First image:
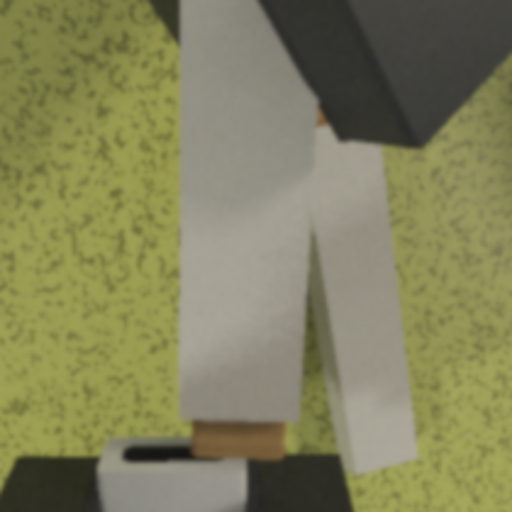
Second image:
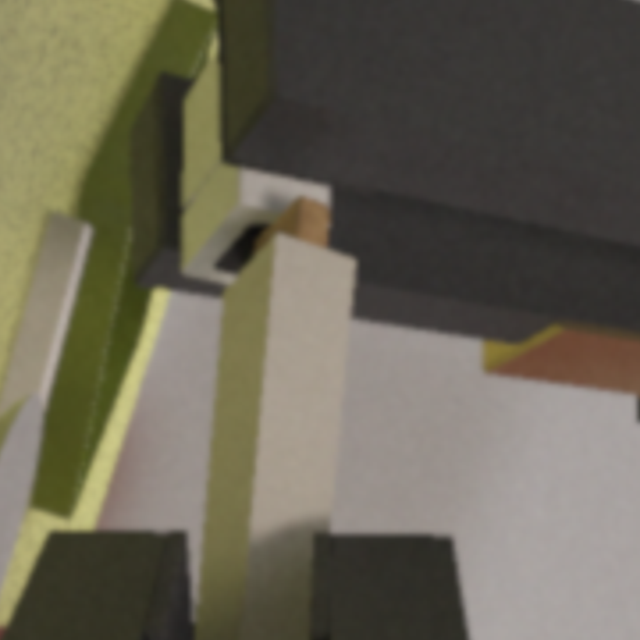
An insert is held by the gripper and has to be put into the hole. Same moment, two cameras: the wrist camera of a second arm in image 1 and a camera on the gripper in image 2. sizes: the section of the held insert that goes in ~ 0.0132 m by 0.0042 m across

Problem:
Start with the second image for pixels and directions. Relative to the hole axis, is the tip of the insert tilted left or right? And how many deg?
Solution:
right, 4.0°
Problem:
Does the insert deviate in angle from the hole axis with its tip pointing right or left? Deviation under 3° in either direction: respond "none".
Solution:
right
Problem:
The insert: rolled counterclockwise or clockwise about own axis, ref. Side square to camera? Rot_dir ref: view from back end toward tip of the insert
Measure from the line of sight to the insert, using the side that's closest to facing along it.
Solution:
clockwise
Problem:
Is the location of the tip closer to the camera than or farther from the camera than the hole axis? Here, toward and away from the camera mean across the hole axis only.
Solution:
closer
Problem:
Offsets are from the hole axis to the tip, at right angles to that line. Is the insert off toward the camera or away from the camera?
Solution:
toward the camera
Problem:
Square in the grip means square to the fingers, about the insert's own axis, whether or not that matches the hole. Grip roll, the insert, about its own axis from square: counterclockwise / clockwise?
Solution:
clockwise
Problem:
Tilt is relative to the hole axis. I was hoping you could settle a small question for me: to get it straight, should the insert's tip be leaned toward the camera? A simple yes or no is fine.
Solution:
Yes
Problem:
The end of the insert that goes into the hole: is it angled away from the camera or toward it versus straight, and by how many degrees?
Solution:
Away from the camera, 3.8°
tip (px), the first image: (238, 453)
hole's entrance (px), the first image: (173, 453)
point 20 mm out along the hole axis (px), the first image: (166, 313)
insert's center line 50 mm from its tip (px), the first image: (250, 32)
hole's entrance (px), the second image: (251, 250)
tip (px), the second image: (291, 225)
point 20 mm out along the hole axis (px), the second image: (248, 408)
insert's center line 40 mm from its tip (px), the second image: (261, 554)
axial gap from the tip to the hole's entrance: 1 mm
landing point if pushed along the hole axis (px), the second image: (291, 220)
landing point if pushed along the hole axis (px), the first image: (238, 456)
